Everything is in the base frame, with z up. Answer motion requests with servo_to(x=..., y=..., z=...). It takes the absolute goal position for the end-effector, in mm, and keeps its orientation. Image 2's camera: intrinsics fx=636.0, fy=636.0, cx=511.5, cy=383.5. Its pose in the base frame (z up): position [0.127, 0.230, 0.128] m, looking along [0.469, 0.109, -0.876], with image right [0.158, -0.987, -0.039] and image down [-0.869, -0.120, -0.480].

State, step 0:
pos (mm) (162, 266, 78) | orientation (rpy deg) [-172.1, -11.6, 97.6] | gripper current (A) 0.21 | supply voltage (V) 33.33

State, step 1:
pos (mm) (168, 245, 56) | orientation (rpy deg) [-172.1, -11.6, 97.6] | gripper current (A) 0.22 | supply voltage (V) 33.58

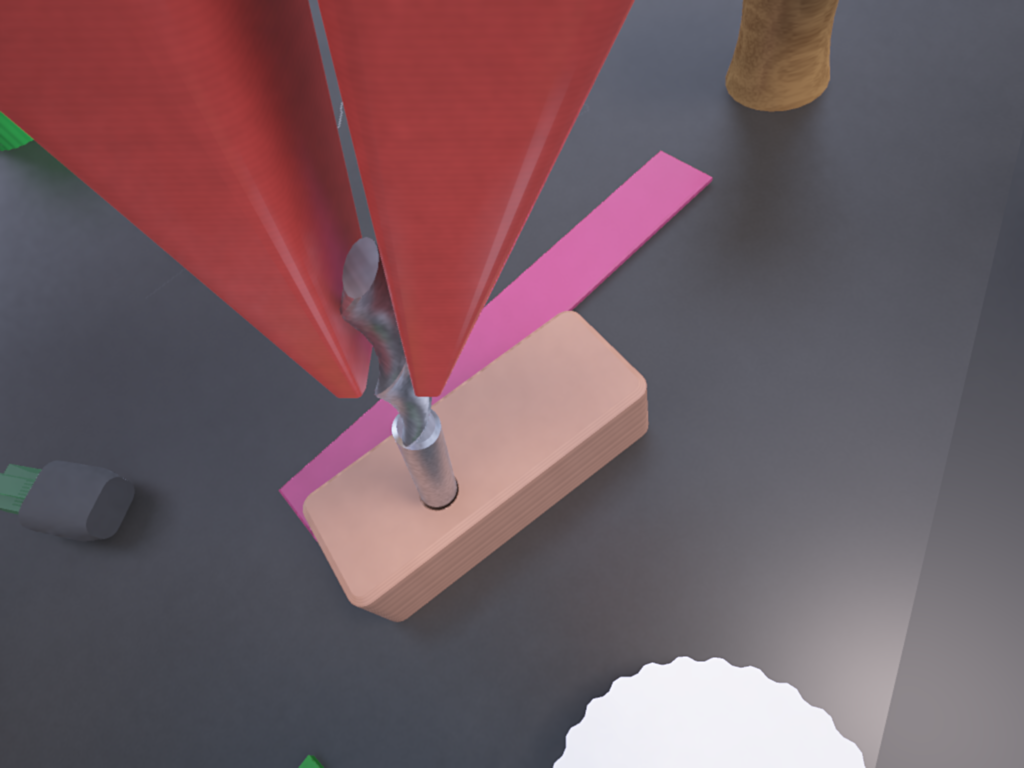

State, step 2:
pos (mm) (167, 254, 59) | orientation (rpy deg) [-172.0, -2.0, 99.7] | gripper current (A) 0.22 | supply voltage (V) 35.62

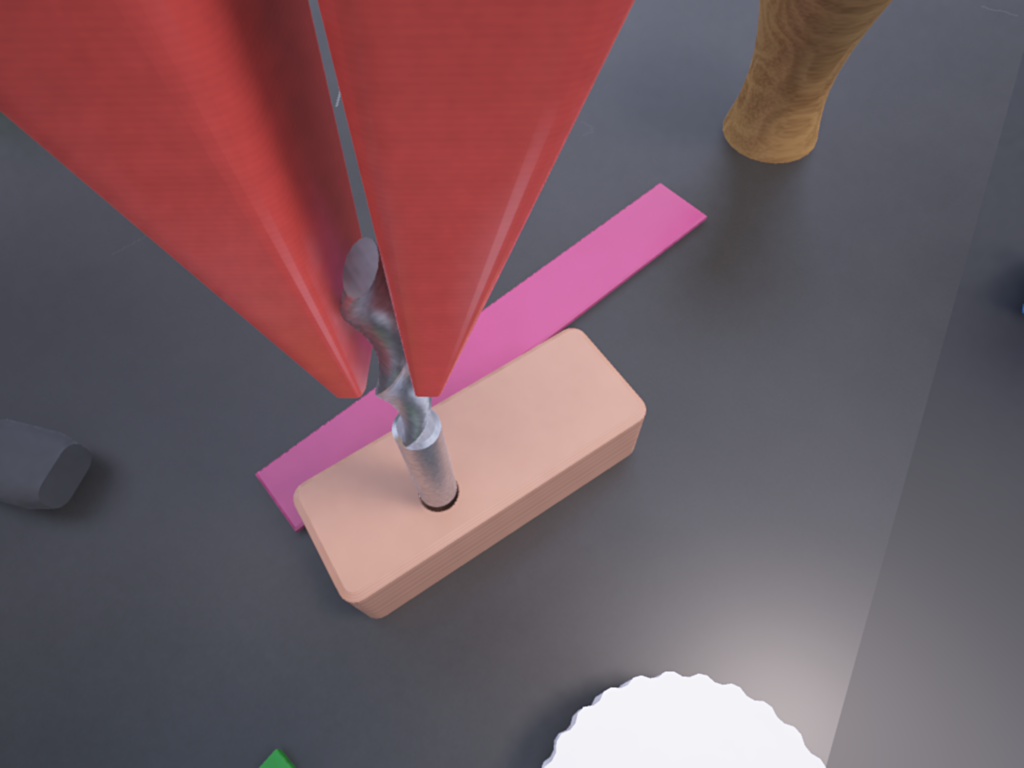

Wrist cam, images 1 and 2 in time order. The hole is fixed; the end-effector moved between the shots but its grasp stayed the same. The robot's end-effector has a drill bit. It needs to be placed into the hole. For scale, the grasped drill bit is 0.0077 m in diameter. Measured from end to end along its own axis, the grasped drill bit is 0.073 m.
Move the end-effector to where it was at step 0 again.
servo_to(x=162, y=266, z=78)
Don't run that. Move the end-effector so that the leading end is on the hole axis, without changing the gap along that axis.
servo_to(x=167, y=254, z=59)
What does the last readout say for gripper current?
0.22 A
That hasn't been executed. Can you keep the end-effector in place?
servo_to(x=167, y=254, z=59)
